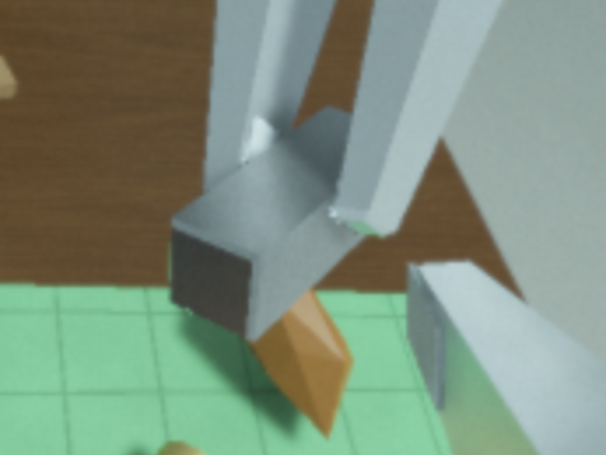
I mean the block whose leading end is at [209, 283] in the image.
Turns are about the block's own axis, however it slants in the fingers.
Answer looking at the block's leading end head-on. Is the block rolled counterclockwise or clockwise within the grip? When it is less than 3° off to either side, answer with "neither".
Clockwise
